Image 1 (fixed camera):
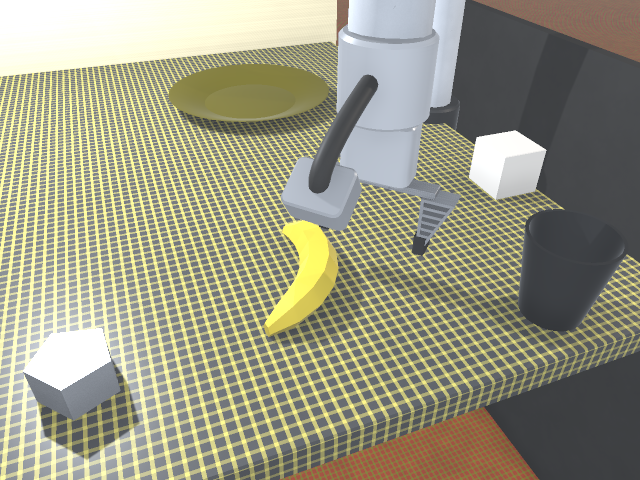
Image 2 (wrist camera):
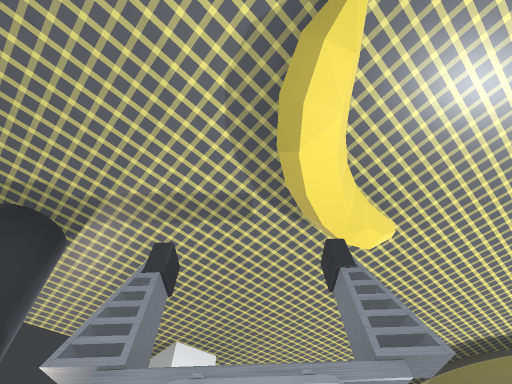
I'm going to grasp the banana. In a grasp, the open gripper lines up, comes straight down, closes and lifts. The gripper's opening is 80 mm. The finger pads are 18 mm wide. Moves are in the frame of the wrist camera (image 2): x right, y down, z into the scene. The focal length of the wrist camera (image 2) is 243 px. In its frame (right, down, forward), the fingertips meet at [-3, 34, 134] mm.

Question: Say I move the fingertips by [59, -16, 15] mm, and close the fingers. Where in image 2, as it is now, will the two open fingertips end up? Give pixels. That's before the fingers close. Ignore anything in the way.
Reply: [282, 222] and [412, 220]

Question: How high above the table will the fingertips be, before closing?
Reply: 23 mm

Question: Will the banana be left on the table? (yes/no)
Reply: yes

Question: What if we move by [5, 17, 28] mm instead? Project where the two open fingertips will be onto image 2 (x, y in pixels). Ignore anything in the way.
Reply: [198, 269] and [317, 266]

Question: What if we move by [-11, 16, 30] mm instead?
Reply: [175, 266] and [294, 263]
